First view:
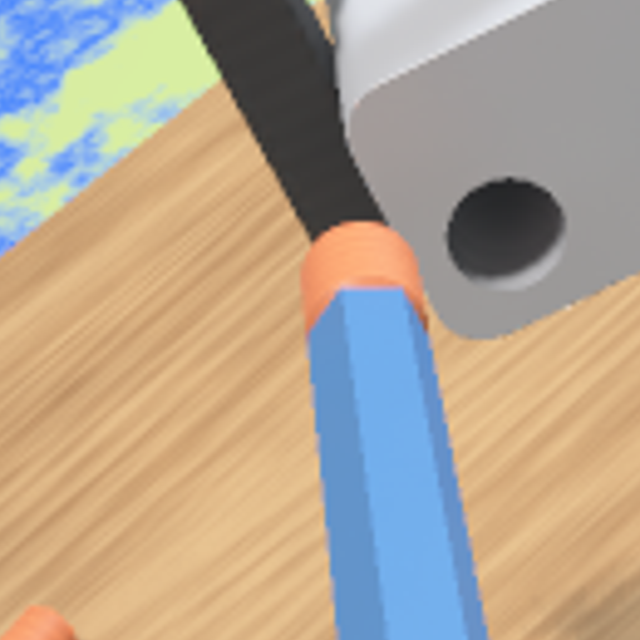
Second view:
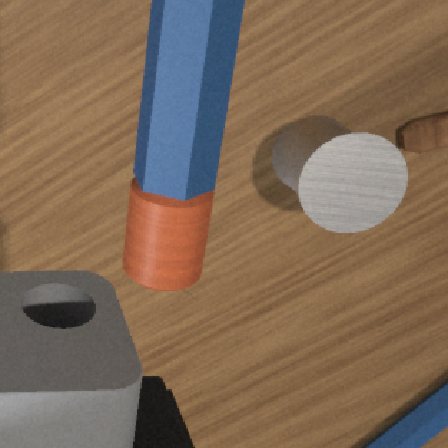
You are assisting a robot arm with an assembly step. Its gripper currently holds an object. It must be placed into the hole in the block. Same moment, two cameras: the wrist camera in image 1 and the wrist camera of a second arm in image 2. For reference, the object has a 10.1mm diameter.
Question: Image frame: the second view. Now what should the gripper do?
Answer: Move the object 13.2 mm to the left and 3.4 mm away from the viewer. Then guide it straight in.
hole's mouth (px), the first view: (506, 235)
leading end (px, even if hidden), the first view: (358, 272)
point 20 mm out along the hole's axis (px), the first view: (530, 324)
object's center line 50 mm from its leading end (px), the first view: (398, 542)
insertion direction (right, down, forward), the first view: [0.00, -0.46, 0.89]
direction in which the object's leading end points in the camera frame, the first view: [-0.01, -0.46, 0.89]
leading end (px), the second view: (160, 273)
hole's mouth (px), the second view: (58, 305)
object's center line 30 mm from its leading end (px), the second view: (189, 57)
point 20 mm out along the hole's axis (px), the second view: (66, 183)
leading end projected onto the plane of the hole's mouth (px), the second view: (152, 332)
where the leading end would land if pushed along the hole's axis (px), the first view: (352, 231)
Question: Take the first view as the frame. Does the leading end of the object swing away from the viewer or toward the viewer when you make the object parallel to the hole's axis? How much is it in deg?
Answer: 0 deg
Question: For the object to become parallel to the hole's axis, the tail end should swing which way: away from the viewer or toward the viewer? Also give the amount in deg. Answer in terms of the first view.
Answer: 0 deg
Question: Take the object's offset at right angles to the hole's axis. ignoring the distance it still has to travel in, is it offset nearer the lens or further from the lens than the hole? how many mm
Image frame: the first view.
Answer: nearer the lens, 3.4 mm
